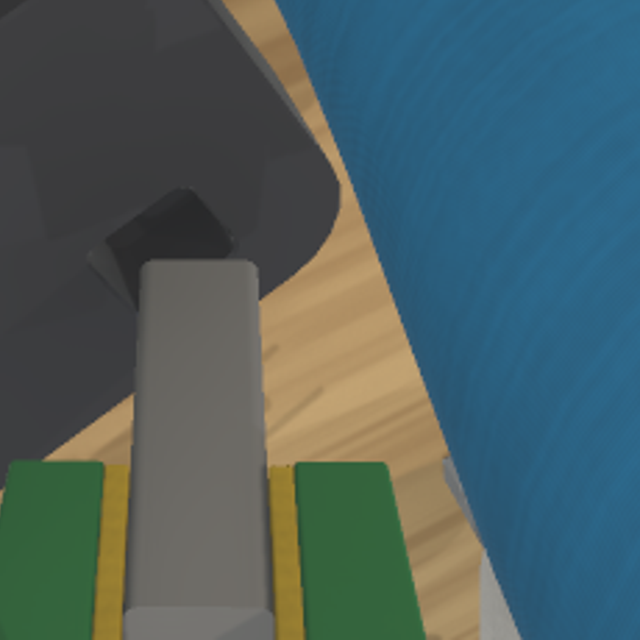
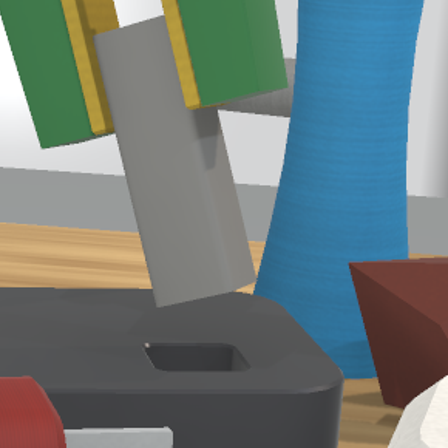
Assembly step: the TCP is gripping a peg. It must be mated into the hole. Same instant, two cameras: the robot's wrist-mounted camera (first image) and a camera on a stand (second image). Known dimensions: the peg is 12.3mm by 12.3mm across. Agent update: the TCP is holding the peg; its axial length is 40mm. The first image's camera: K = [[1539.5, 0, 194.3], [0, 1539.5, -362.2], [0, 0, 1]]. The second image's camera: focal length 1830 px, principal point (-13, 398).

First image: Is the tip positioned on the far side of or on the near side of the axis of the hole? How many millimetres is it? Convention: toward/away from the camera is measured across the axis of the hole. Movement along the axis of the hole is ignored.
near side, 0.8 mm

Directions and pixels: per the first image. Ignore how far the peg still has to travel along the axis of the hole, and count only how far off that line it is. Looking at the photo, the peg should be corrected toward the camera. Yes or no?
No

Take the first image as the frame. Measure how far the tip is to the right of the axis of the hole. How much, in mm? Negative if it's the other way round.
1.0

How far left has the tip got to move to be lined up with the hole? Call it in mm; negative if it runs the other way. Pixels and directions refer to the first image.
1.0

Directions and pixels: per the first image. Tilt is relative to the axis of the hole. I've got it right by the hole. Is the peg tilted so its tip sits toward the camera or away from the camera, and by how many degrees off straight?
Tip away from the camera, 11°

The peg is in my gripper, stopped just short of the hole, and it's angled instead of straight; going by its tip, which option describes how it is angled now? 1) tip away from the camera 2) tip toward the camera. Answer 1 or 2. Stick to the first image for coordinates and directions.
1

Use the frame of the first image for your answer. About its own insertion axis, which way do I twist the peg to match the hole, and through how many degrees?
Counterclockwise, through 31 degrees.
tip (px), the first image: (199, 307)
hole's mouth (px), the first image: (164, 253)
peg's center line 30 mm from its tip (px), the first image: (198, 557)
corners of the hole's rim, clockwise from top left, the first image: (83, 257), (185, 183), (241, 249), (143, 321)
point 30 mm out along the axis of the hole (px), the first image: (264, 481)
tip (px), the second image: (207, 294)
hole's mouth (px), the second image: (195, 356)
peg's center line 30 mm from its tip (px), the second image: (159, 91)
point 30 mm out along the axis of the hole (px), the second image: (210, 154)
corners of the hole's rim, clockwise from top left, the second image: (141, 343), (230, 343), (251, 370), (158, 370)
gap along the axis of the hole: 9.4 mm
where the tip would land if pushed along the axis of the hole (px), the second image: (202, 355)
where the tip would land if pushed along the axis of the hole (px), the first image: (170, 244)

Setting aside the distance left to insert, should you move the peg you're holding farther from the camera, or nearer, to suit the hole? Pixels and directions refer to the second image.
Nearer

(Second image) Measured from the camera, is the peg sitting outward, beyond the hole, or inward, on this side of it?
Outward

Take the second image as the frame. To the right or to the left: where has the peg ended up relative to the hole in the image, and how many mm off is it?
To the right, 1.0 mm

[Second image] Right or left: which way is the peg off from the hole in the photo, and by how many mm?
Right, 1.0 mm
